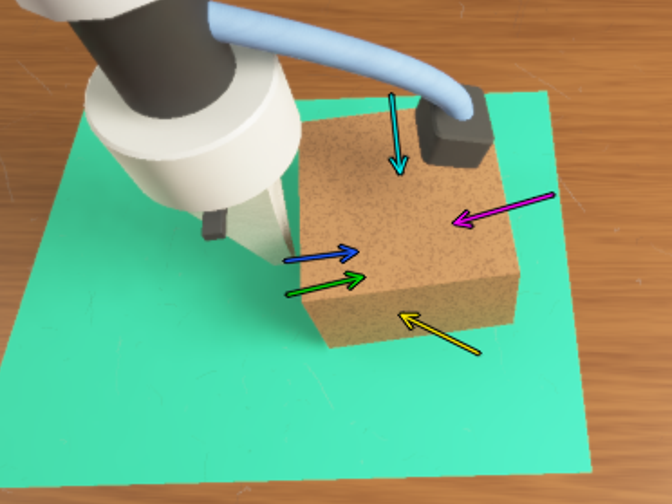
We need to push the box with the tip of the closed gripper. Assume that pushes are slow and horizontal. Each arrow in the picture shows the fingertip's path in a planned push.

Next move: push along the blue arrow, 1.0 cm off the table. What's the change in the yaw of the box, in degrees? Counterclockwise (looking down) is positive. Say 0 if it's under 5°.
0
